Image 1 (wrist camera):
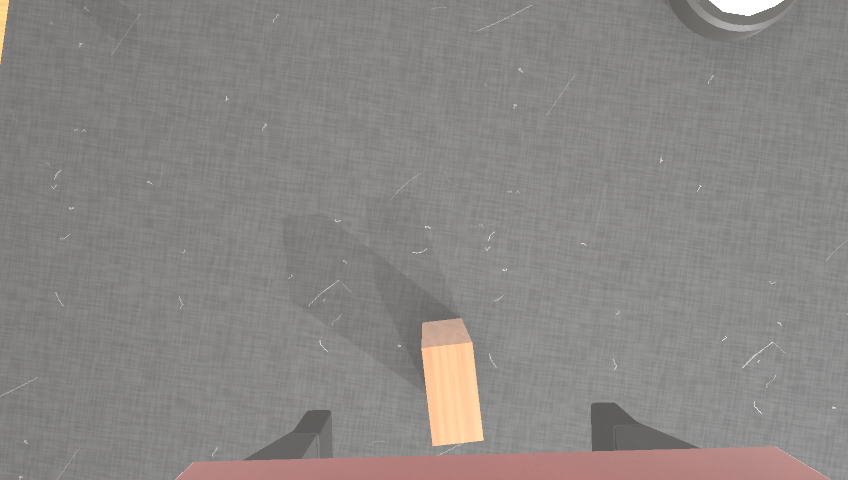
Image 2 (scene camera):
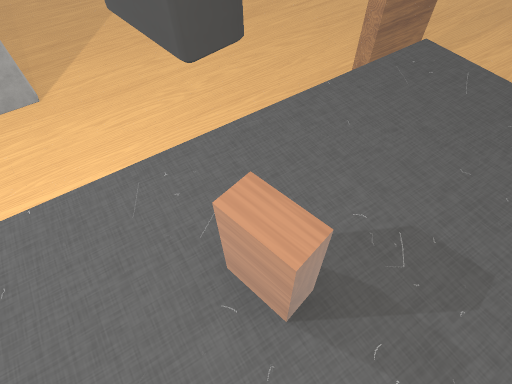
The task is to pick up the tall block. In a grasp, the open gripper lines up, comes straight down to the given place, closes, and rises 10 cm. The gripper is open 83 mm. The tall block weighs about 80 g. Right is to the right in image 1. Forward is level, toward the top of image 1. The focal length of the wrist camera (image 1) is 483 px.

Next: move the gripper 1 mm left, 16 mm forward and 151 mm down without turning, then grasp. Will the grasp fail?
Yes

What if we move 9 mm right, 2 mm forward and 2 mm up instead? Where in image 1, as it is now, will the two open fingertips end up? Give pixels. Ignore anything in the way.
(360, 433) and (622, 426)

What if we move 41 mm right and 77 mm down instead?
(447, 371) and (620, 366)

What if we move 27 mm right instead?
(415, 437) and (674, 431)

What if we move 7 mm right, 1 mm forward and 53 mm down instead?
(372, 385) and (565, 380)

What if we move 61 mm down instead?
(358, 381) and (544, 376)

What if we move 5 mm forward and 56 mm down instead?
(357, 373) and (546, 367)
